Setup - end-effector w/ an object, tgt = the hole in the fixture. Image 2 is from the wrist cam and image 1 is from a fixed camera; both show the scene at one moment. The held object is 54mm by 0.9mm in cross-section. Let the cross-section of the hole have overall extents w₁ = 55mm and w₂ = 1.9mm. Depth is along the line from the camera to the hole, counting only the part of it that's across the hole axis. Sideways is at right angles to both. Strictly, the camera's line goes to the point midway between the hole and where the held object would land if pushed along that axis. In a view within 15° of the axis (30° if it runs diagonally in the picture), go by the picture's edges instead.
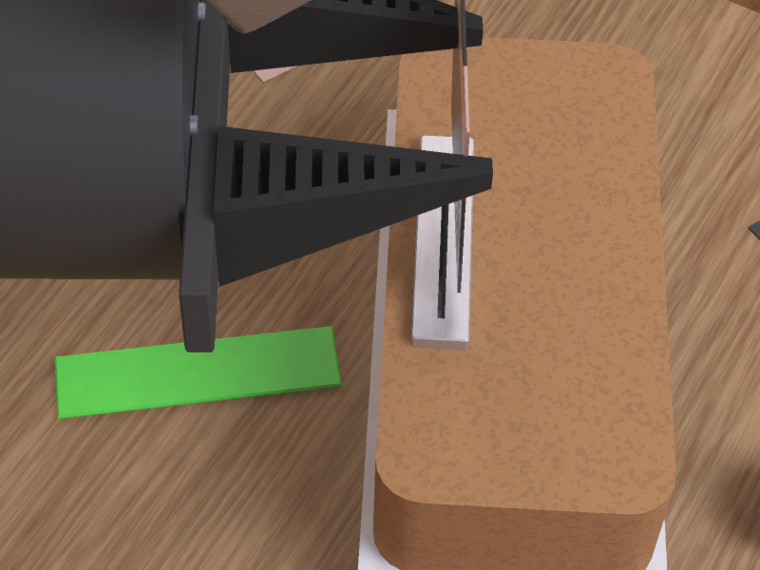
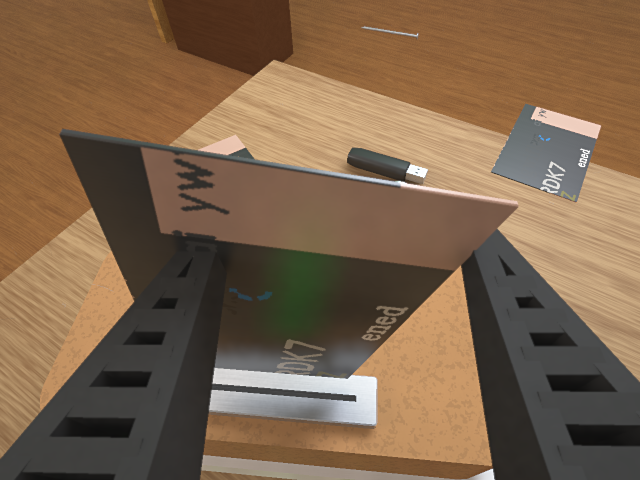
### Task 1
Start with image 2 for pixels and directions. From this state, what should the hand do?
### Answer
Tilt the object's top 10° left and 9° away from the camera, pivoting on its bottom. Roll it 4° clockwise, as seen from its top. Move the object 0.30 cm towards the camera. Then guide it straight in.
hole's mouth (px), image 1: (444, 233)
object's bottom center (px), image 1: (455, 197)
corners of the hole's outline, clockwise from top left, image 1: (443, 154), (450, 154), (444, 317), (437, 316)
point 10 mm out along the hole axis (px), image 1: (446, 209)
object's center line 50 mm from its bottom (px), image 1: (459, 102)
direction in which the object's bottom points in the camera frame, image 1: [0.02, 0.39, 0.92]
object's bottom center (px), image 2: (258, 370)
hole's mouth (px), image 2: (269, 391)
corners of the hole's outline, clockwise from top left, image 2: (186, 381), (355, 395), (355, 401), (184, 387)
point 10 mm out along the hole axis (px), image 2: (264, 381)
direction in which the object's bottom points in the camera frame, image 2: [-0.20, 0.54, 0.82]
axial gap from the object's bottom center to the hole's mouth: 1.29 cm
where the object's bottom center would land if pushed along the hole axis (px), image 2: (264, 383)
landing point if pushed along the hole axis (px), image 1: (453, 227)
